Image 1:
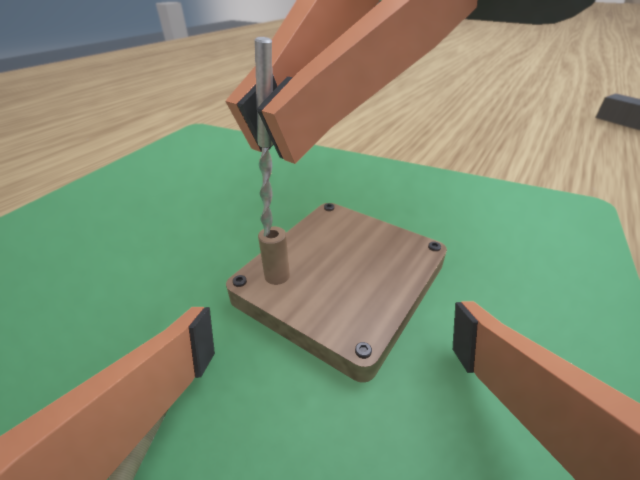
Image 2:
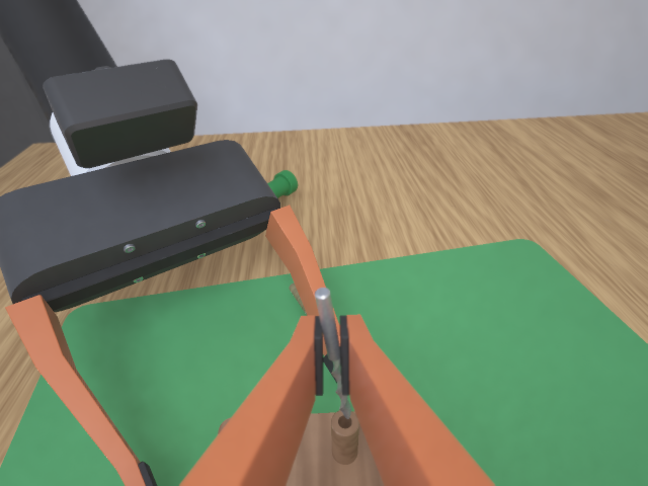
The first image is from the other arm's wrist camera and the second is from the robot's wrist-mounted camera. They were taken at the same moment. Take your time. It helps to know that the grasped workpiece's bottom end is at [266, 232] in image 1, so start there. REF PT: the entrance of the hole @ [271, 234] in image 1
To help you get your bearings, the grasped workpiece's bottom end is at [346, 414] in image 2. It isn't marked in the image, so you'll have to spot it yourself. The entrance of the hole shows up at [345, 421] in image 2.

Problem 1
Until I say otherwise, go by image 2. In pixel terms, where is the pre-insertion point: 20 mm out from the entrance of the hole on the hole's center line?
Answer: [345, 389]
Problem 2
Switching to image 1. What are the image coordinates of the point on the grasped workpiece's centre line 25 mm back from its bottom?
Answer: [265, 174]
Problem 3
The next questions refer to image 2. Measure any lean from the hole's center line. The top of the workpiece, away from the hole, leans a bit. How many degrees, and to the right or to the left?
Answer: 6° to the left
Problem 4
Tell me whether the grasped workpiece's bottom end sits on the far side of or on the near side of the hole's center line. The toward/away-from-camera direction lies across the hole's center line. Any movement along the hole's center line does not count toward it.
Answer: Far side
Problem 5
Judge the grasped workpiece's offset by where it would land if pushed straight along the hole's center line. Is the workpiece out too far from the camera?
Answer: Yes
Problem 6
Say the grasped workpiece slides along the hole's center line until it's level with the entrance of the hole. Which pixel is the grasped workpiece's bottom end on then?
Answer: [346, 416]
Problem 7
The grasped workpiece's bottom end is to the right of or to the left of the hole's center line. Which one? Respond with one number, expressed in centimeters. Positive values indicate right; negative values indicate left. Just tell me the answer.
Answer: 0.0
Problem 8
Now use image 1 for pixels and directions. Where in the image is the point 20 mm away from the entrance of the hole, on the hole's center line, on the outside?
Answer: [265, 187]
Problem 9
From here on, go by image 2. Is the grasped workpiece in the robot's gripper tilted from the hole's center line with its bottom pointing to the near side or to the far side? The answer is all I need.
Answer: Far side
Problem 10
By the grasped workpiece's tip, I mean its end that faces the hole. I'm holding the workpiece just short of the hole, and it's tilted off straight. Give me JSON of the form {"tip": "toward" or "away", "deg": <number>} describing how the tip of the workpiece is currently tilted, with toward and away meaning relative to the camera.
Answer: {"tip": "away", "deg": 2}
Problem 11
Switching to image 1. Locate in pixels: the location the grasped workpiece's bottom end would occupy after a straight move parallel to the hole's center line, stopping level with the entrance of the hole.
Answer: [267, 236]
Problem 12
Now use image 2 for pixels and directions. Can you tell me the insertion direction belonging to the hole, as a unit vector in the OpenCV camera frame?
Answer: [0.03, 0.81, 0.59]
